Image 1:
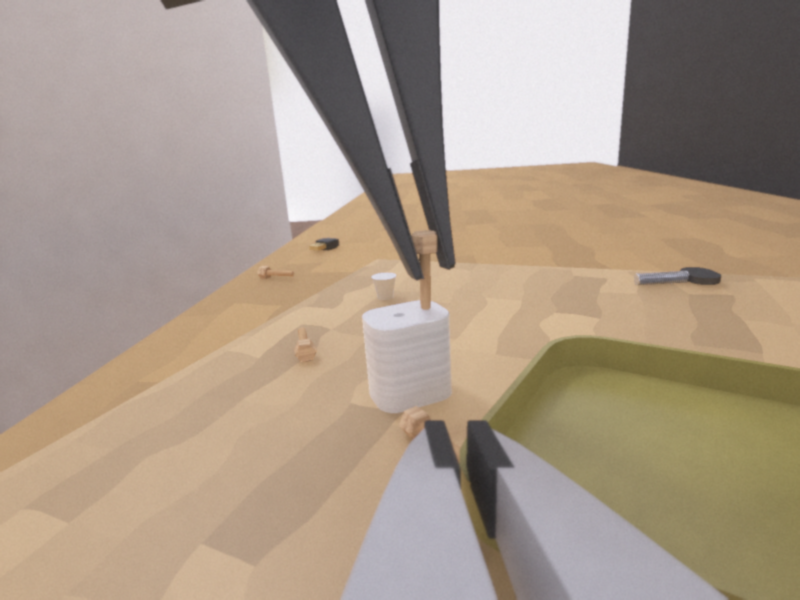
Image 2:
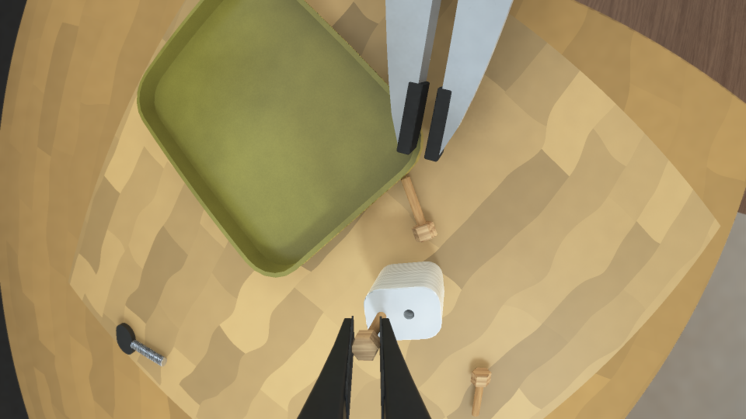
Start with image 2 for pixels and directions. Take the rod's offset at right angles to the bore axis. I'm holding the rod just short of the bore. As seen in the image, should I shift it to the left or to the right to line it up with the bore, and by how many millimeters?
To the right, 10.8 mm
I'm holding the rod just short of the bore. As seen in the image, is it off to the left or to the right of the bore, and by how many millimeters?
To the left, 10.8 mm
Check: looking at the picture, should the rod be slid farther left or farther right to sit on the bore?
Farther right
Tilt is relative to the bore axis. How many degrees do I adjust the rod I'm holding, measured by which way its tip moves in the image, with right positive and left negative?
-2°
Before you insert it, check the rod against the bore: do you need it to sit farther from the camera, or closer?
Closer
